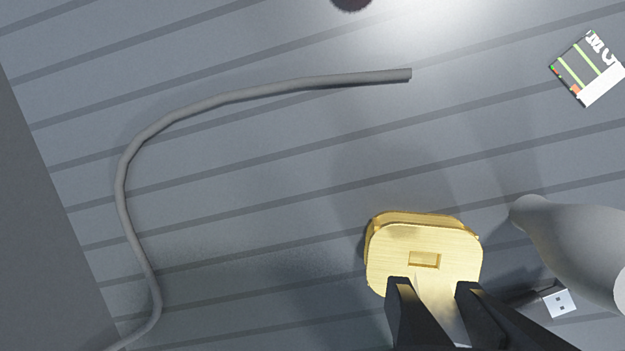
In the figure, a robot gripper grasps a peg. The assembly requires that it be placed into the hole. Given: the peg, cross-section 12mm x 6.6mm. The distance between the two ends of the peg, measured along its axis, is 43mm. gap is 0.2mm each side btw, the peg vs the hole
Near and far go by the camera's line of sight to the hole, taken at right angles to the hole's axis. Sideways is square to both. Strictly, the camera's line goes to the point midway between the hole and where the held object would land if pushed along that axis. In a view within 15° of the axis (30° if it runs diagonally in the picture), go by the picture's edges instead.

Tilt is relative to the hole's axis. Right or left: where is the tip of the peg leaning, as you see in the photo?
right
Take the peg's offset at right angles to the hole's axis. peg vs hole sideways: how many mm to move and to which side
1.6 mm, right
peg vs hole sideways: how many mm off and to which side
1.6 mm, left
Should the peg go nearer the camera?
Yes
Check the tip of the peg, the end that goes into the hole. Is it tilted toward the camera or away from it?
Away from it
